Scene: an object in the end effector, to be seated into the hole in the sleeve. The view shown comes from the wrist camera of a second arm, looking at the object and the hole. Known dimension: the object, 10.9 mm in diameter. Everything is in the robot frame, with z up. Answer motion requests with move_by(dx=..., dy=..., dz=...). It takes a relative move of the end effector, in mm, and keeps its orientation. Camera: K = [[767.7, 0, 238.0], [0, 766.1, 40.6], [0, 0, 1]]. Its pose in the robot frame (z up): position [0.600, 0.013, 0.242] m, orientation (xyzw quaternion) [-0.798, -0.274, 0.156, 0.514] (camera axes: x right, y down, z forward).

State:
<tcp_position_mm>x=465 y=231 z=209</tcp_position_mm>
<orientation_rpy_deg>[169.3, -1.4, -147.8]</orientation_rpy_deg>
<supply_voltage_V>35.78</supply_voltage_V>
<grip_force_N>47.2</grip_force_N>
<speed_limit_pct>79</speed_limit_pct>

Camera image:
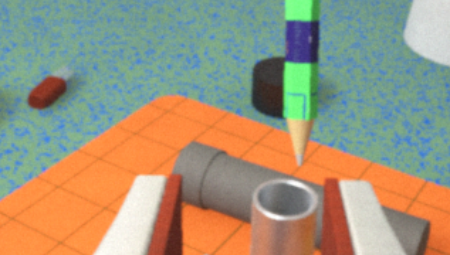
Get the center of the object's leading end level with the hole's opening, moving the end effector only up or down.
move_by(dx=0, dy=0, dz=-13)
